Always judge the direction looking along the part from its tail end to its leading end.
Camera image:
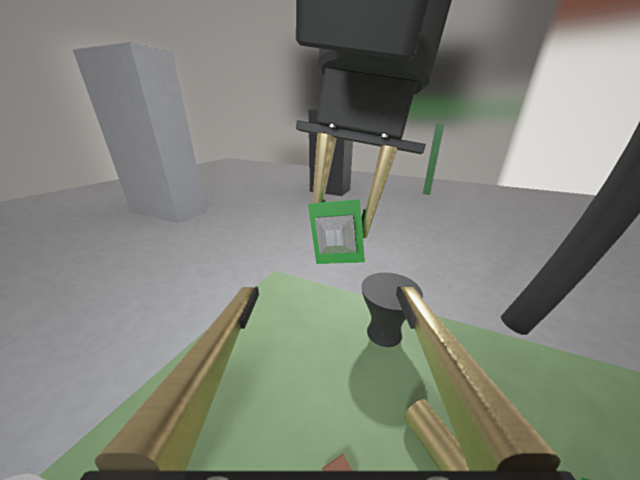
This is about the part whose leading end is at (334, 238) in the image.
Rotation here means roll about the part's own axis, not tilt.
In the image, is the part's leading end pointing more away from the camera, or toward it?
toward
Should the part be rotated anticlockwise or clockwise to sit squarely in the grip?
anticlockwise
